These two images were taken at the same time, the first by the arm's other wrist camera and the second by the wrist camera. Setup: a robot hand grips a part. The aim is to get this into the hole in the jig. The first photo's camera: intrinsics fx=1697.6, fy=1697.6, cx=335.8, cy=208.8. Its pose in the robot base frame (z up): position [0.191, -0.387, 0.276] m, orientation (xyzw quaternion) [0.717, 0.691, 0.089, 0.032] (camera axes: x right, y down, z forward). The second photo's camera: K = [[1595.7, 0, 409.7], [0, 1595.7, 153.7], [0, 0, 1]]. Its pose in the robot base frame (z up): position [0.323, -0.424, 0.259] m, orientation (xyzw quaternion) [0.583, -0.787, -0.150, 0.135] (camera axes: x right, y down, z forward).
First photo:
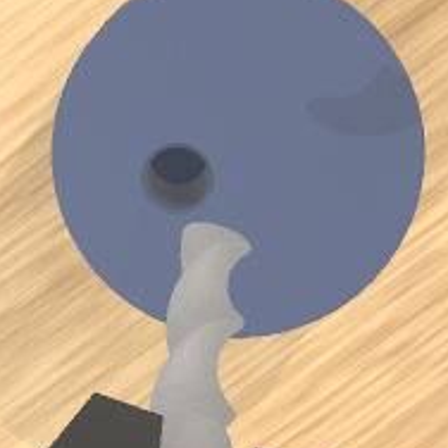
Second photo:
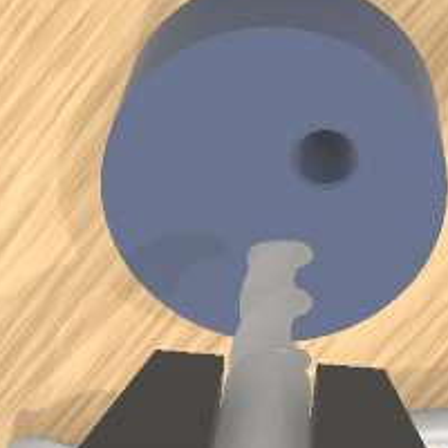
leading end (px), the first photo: [217, 239]
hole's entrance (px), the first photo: [177, 179]
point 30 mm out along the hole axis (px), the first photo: [175, 214]
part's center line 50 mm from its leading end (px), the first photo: [190, 428]
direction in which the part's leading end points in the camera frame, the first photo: [-0.01, -0.36, 0.93]
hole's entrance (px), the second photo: [325, 159]
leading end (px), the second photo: [280, 254]
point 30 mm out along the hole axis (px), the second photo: [323, 243]
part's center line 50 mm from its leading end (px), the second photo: [269, 375]
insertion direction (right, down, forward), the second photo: [-0.04, -0.39, 0.92]
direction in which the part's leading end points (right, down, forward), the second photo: [-0.06, -0.19, 0.98]
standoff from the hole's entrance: 35 mm
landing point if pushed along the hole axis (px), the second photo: [288, 153]
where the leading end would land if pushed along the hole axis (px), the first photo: [213, 195]
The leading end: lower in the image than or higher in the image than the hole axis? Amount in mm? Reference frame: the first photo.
lower, 2 mm
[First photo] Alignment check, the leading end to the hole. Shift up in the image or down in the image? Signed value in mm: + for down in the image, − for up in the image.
-2
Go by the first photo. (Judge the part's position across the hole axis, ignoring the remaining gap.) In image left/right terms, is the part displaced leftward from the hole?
No
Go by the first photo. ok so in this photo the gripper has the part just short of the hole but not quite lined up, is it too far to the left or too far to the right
too far to the right
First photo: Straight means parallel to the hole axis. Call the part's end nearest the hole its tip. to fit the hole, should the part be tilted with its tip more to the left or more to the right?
left
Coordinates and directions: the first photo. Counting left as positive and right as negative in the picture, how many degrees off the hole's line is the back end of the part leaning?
4°
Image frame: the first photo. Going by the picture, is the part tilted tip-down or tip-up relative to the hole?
tip-up
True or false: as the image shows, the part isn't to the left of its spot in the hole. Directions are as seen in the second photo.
False
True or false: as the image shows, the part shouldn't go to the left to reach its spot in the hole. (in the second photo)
True
